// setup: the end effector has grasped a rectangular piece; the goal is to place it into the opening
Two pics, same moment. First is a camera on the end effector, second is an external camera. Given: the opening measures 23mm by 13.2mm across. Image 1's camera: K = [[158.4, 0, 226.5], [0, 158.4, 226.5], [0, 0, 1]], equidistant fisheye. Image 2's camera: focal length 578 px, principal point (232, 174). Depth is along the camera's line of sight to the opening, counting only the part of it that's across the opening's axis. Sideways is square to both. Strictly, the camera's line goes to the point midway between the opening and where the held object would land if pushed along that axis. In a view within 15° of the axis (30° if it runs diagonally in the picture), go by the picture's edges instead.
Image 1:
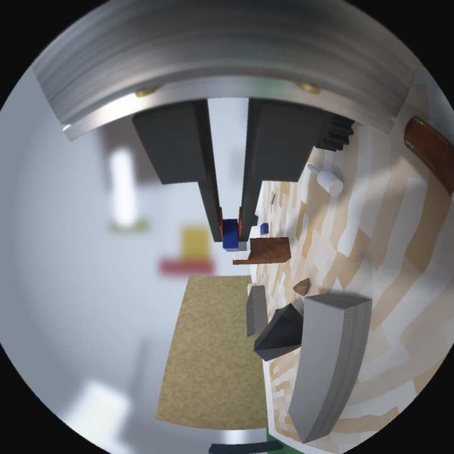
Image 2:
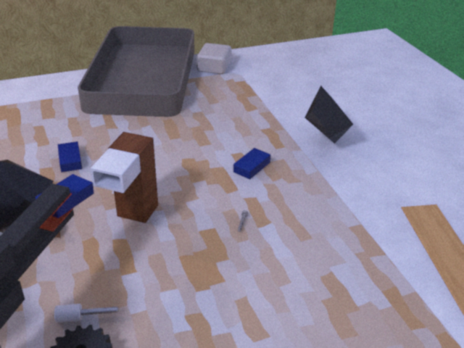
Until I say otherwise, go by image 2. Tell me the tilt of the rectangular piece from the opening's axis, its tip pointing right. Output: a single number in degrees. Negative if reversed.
12
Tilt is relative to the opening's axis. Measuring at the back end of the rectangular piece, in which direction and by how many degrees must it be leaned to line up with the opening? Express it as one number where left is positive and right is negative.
-12°
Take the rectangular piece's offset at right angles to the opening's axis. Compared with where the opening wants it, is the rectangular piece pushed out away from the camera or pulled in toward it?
Pulled in
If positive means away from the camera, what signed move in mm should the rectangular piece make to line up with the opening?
+3 mm
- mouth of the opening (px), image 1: (241, 240)
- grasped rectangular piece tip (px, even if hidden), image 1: (232, 240)
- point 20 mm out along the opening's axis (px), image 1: (242, 232)
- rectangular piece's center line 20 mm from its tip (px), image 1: (231, 237)
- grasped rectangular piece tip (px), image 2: (83, 183)
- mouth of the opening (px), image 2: (107, 180)
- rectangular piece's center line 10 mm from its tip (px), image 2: (74, 189)
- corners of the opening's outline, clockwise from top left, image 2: (92, 170), (119, 176), (121, 190), (94, 184)
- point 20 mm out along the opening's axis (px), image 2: (94, 195)
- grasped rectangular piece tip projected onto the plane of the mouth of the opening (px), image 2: (97, 168)
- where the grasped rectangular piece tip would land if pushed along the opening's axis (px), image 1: (232, 247)
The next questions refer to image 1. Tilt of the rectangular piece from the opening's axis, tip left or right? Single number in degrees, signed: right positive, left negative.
2
